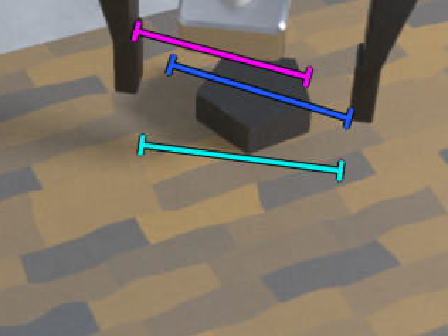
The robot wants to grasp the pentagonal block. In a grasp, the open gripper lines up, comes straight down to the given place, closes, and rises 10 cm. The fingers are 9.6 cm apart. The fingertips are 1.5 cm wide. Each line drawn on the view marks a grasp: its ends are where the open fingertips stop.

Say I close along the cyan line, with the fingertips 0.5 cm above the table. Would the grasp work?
No.
